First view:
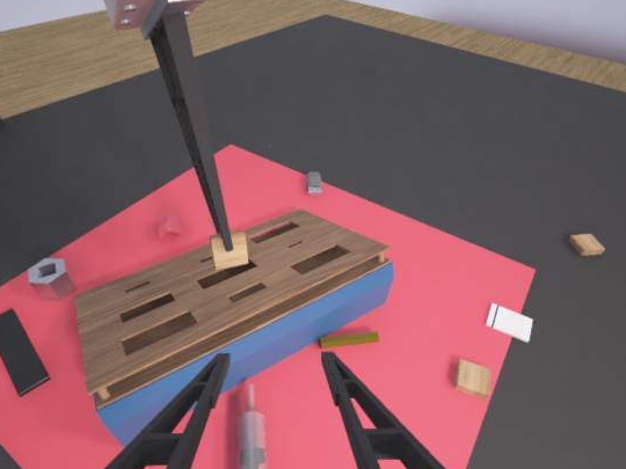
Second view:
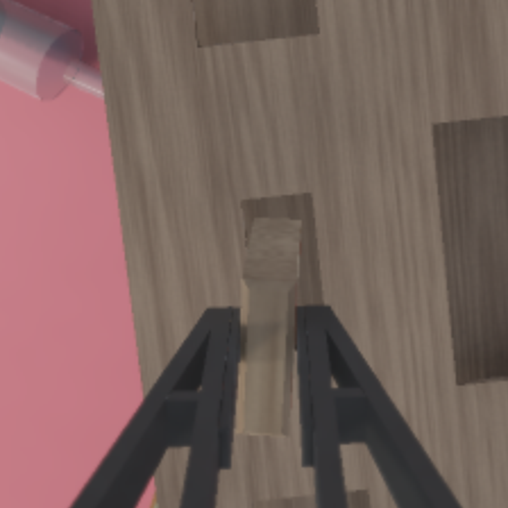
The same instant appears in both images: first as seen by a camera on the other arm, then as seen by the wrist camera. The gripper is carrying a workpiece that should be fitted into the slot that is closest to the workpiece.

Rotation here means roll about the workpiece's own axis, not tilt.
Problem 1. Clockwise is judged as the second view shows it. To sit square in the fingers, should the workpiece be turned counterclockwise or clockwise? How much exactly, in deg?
3° counterclockwise
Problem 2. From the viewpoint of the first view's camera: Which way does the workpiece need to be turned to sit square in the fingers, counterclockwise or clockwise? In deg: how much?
3° counterclockwise
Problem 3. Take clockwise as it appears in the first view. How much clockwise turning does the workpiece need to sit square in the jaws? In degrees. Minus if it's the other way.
-3
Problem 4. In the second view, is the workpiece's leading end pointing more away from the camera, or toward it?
Away
